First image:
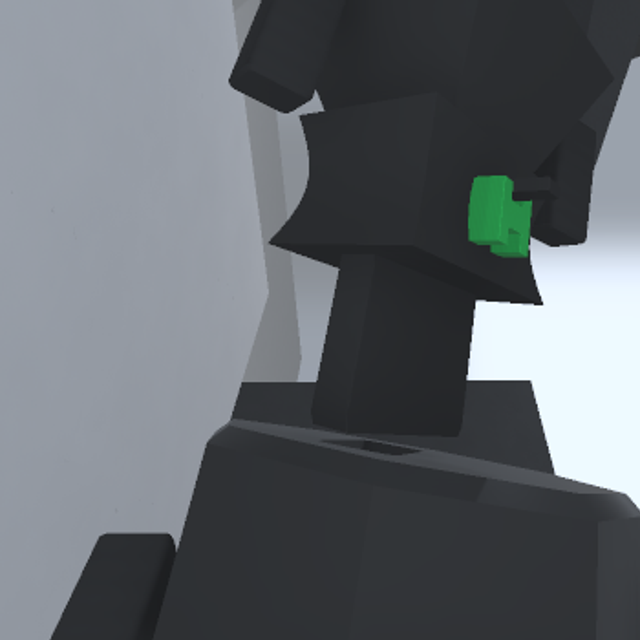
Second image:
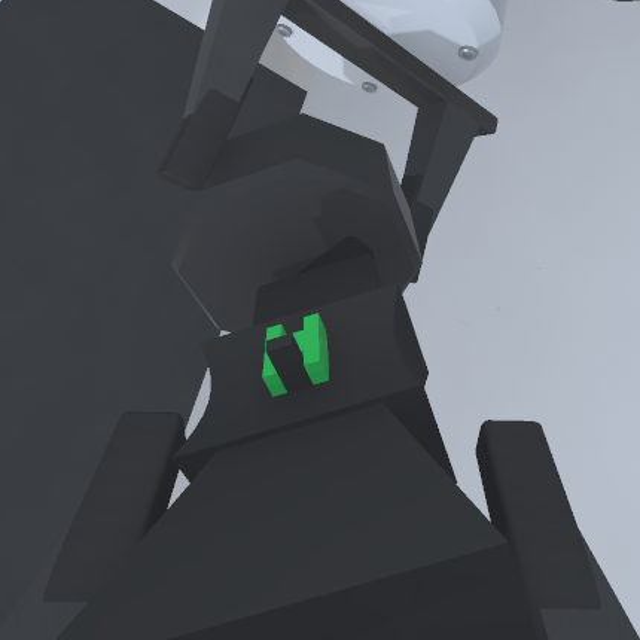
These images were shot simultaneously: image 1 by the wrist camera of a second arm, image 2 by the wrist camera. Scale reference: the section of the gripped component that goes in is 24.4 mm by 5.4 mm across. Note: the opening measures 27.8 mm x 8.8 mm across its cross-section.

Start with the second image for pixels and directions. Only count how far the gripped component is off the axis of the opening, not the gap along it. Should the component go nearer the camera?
No

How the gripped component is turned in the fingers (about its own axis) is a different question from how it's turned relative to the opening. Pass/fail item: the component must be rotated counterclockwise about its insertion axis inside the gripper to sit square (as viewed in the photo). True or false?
False

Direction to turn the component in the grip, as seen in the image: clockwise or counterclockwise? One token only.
clockwise

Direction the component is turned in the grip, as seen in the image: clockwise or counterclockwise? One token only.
counterclockwise

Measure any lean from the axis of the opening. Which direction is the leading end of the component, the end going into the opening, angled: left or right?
left

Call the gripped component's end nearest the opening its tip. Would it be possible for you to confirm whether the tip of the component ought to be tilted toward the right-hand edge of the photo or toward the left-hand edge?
It ought to be tilted toward the right-hand edge.

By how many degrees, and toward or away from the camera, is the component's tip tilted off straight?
3 degrees, away from the camera.

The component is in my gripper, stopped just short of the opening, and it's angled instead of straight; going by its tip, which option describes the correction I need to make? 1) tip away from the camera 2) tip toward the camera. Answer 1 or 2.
2

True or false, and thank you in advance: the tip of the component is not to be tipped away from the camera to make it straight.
True

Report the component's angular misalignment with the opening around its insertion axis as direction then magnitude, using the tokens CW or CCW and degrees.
CW 26

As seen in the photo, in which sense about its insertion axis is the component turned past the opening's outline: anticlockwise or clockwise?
clockwise
